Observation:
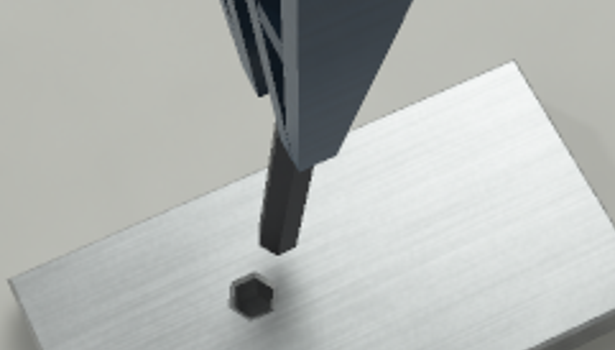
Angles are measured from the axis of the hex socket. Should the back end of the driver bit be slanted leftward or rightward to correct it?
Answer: It should be slanted leftward.

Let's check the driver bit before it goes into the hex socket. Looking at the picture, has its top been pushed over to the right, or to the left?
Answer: Right

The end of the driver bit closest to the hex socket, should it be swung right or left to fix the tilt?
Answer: It should be swung right.

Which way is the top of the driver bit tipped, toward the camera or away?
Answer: toward

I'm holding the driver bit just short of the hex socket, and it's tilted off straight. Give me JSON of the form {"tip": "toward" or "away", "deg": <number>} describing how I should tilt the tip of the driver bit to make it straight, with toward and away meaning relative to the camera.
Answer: {"tip": "toward", "deg": 1.9}

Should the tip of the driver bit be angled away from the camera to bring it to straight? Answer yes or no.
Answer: no

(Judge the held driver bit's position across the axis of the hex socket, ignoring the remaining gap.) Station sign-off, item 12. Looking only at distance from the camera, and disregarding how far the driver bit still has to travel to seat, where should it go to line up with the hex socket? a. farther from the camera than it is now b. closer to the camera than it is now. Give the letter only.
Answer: b

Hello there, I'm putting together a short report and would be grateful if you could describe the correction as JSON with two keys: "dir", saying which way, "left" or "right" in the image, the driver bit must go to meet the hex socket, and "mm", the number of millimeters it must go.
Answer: {"dir": "left", "mm": 4.3}

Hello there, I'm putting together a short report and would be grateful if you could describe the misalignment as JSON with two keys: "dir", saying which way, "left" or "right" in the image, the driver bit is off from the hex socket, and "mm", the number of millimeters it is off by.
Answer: {"dir": "right", "mm": 4.3}
